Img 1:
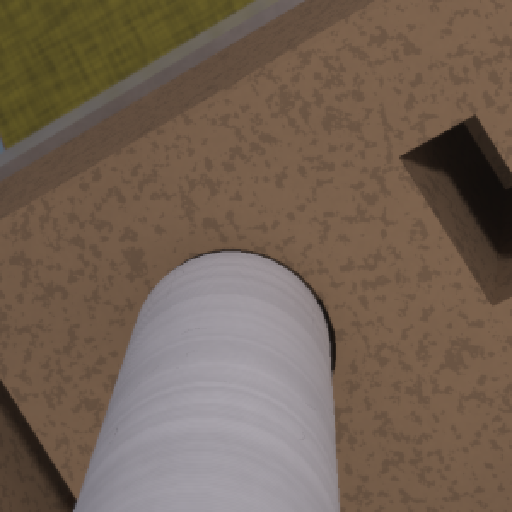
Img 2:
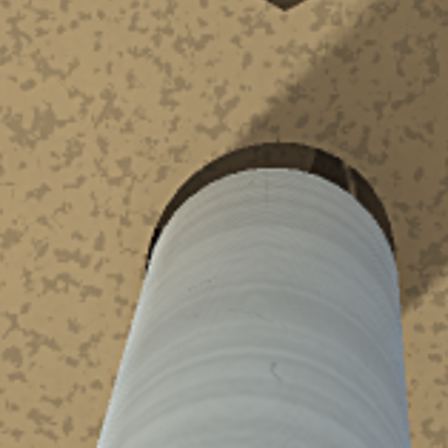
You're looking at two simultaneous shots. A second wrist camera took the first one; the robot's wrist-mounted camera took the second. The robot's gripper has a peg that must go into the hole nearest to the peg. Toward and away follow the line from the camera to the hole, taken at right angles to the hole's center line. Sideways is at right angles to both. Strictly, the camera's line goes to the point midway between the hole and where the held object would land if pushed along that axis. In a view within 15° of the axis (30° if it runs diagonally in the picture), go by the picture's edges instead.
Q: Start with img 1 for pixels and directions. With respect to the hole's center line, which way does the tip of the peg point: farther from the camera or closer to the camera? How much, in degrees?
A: Farther, 10°

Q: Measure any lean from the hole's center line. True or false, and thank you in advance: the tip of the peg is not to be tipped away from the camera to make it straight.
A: True

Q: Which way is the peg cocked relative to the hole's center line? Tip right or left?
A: Left

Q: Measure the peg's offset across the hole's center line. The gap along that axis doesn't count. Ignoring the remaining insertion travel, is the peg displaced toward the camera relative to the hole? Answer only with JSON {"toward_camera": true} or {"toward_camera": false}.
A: {"toward_camera": true}
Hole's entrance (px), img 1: (238, 343)
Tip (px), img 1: (230, 350)
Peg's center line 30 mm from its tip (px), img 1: (215, 465)
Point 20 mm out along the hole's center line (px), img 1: (196, 431)
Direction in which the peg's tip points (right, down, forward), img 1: [0.00, -0.02, 1.00]
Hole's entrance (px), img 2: (271, 267)
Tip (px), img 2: (272, 293)
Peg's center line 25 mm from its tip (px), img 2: (259, 420)
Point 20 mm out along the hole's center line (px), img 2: (313, 360)
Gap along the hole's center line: 4 mm
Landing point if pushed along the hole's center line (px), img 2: (265, 277)
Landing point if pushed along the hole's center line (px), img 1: (238, 335)

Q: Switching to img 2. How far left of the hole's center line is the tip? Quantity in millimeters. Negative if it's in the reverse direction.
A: 1
